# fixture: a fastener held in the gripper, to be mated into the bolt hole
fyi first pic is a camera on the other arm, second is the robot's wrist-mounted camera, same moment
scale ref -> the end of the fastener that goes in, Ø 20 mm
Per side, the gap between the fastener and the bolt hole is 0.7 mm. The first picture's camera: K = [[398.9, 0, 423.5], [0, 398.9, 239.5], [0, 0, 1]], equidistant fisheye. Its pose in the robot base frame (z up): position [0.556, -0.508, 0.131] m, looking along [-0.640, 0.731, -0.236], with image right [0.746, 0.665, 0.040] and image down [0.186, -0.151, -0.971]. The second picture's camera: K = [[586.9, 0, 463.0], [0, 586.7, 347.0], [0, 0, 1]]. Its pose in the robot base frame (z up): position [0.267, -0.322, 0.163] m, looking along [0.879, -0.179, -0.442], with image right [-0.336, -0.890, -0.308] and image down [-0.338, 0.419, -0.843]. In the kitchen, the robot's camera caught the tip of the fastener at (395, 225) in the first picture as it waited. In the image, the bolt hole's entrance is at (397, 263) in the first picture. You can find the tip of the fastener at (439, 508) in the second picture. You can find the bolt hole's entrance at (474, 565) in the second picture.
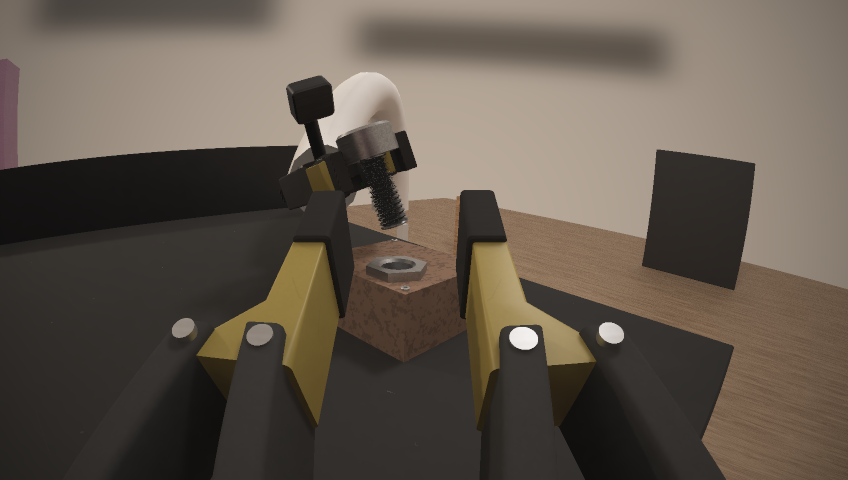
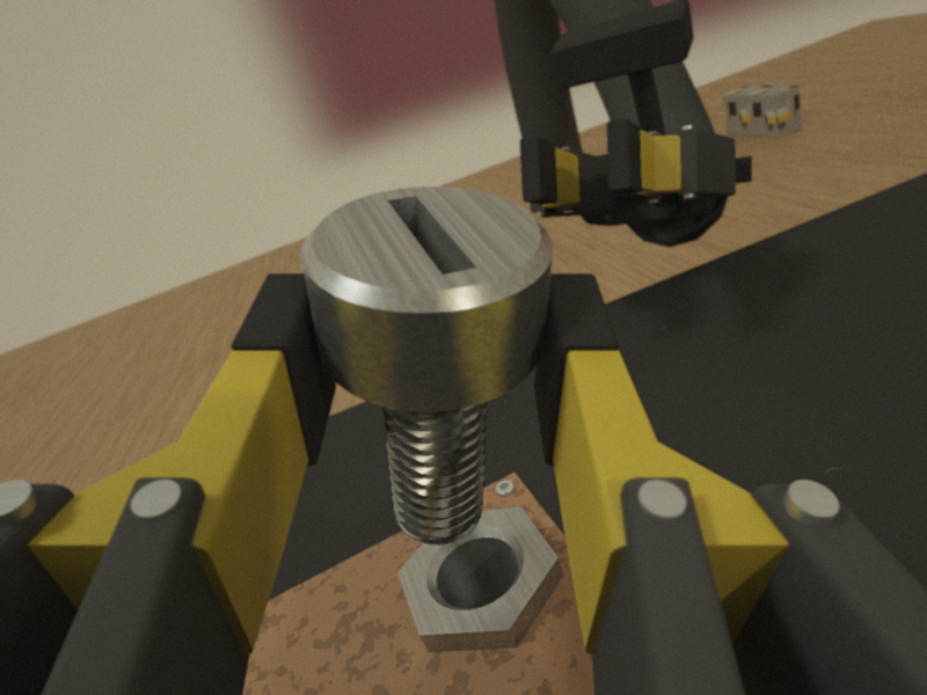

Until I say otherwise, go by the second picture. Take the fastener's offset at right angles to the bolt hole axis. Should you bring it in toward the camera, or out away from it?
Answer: Out away from it
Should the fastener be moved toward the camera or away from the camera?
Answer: away from the camera
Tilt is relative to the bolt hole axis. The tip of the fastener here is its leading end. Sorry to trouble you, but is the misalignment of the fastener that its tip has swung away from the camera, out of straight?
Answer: Yes
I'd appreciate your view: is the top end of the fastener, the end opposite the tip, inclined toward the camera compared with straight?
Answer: Yes
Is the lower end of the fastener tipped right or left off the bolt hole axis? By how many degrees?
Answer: Left, 14°
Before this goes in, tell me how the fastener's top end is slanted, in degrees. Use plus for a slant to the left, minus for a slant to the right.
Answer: -14°
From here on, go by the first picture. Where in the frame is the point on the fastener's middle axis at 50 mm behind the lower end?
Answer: (370, 153)
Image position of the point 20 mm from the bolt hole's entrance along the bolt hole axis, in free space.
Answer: (397, 234)
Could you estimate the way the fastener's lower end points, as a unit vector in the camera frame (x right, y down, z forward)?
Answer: [0.31, 0.93, 0.21]
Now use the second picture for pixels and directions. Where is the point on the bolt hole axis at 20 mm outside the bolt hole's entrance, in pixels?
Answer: (448, 507)
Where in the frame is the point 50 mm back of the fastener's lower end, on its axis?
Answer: (431, 323)
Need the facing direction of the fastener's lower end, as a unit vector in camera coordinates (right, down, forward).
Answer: [0.00, 0.79, 0.61]
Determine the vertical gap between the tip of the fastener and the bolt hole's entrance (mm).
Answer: 25 mm
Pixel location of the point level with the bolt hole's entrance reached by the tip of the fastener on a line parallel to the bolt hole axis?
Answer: (473, 584)
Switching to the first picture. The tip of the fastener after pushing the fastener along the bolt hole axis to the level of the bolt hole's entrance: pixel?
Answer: (394, 261)
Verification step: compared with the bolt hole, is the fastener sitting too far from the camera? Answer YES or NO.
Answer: YES
